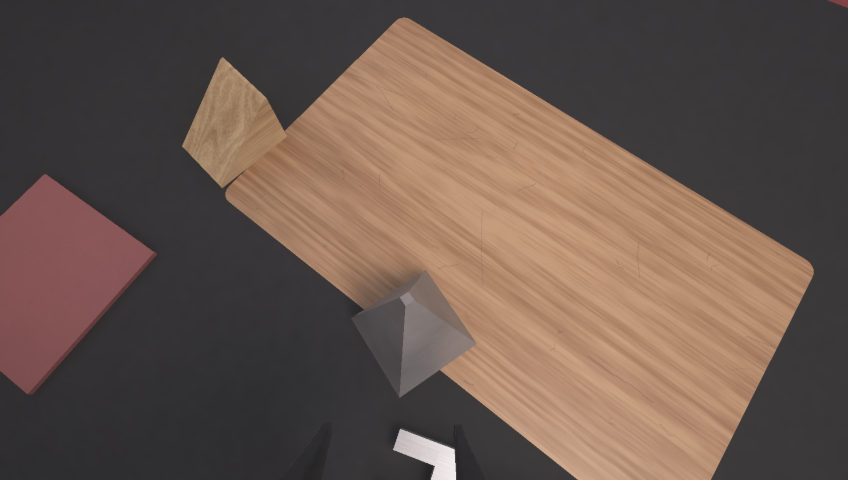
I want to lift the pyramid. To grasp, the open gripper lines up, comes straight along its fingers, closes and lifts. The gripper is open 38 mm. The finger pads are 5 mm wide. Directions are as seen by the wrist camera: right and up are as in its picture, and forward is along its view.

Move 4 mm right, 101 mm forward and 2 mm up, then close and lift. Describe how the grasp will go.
It slips out as the fingers close.
